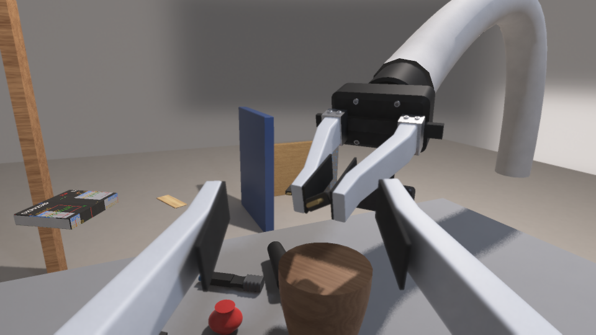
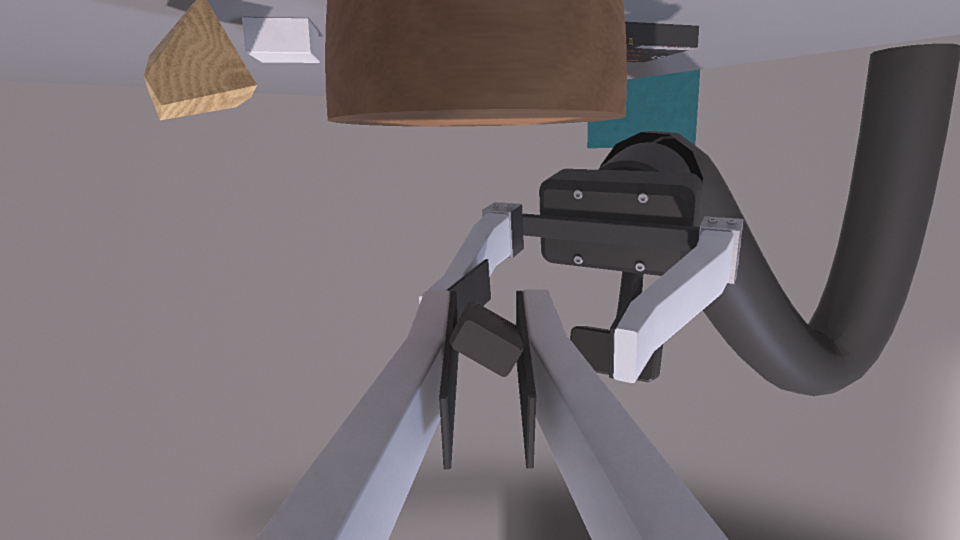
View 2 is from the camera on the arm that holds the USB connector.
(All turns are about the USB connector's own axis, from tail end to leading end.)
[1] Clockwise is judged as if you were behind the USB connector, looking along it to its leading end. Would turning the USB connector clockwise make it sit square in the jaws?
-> no

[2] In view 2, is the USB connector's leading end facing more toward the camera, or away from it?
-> away

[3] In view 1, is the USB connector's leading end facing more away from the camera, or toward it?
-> toward

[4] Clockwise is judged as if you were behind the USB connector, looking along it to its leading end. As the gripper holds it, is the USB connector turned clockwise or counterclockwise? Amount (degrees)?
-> 30 deg clockwise
